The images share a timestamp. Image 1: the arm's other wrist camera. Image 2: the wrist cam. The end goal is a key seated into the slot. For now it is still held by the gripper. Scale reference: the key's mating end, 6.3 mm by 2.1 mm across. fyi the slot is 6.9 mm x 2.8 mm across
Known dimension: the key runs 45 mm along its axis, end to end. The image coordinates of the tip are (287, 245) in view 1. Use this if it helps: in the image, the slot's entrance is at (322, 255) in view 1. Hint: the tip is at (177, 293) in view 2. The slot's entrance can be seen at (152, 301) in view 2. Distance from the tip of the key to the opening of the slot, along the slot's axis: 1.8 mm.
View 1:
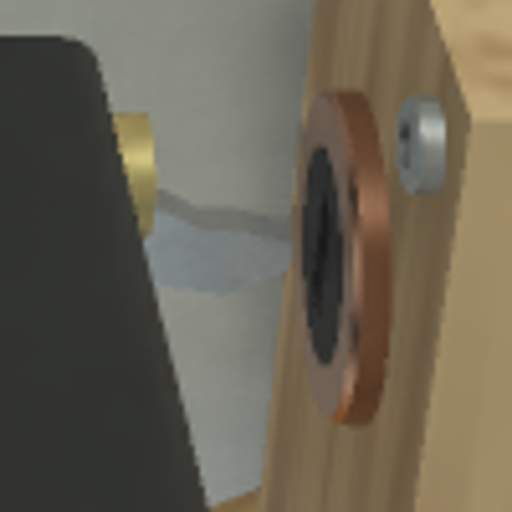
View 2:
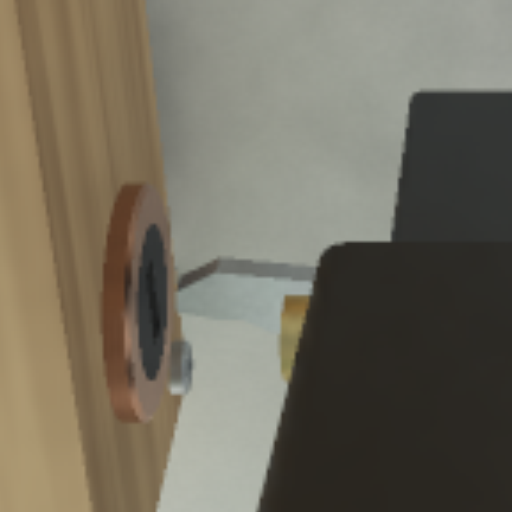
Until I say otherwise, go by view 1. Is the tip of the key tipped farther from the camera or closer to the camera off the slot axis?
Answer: farther
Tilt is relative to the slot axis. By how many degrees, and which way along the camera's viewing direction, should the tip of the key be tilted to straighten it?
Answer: 5.0° toward the camera
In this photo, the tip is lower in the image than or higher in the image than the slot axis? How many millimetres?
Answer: 0.5 mm higher
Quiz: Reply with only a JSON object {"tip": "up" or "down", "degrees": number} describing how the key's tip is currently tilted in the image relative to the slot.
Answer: {"tip": "down", "degrees": 6.0}
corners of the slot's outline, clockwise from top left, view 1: (324, 190), (331, 221), (320, 319), (312, 287)
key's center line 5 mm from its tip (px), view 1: (200, 234)
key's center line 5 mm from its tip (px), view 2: (241, 299)
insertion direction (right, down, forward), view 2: [-1.00, 0.01, -0.02]
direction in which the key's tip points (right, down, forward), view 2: [-0.99, -0.11, -0.08]
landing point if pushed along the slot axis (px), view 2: (154, 294)
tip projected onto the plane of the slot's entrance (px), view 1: (319, 246)
